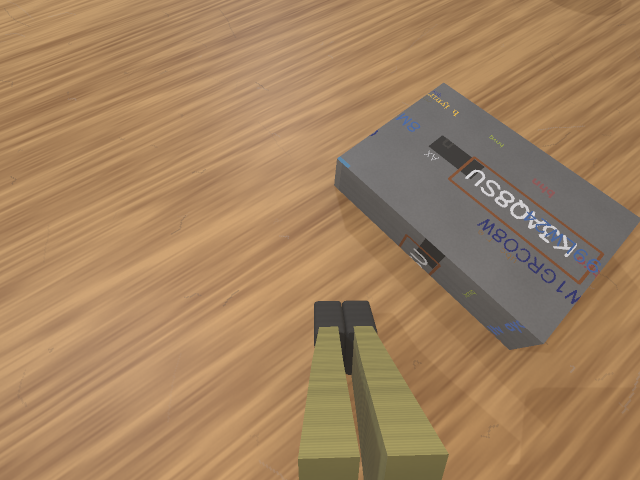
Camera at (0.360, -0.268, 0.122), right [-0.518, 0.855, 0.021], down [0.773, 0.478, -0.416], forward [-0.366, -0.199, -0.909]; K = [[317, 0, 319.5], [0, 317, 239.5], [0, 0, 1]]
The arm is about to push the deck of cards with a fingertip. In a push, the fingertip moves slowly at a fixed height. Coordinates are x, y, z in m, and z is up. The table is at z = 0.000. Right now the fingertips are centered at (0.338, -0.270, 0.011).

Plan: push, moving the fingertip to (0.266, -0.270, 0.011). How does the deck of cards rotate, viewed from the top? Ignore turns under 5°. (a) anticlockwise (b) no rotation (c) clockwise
c
